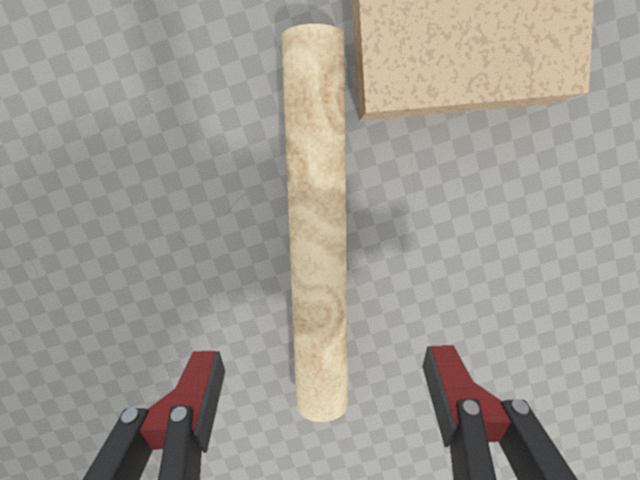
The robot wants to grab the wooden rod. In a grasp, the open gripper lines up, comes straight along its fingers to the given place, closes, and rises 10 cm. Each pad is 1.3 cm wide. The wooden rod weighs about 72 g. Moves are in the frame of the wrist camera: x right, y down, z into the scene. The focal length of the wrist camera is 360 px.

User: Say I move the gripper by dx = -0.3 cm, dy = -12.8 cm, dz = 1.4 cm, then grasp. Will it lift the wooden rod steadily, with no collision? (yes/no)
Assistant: no
